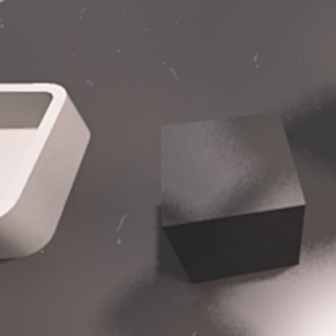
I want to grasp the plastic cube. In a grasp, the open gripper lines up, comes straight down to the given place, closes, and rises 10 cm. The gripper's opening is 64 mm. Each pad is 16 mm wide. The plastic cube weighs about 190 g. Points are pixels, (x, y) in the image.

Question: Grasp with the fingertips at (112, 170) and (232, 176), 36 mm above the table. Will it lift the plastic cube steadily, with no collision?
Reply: No.
